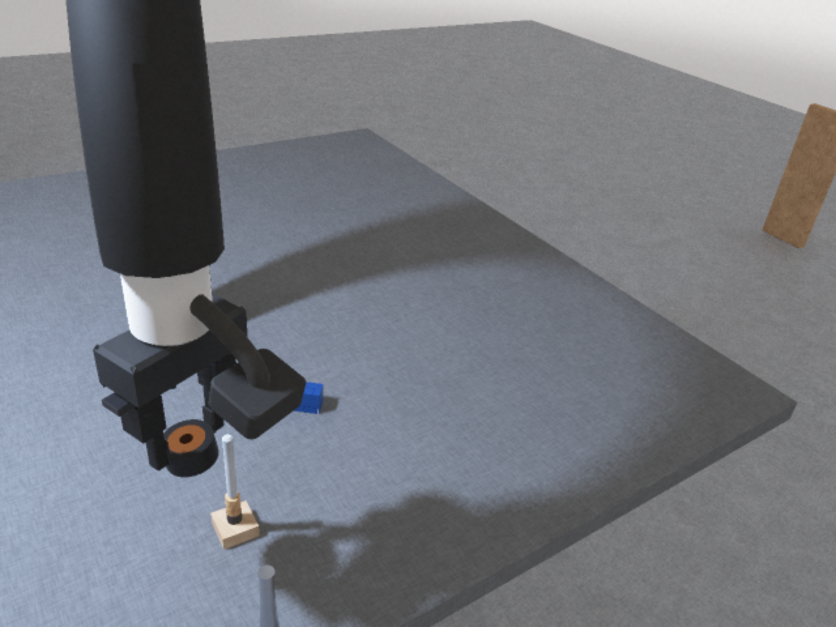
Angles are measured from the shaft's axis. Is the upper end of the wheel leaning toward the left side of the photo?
Yes

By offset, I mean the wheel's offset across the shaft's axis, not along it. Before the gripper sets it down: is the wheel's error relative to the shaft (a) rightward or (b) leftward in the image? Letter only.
b

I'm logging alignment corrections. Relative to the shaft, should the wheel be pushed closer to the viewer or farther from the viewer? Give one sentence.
It should be pushed farther from the viewer.

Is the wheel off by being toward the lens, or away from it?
Toward the lens, 21.3 mm.

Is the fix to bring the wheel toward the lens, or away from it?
Away from the lens, 21.3 mm.
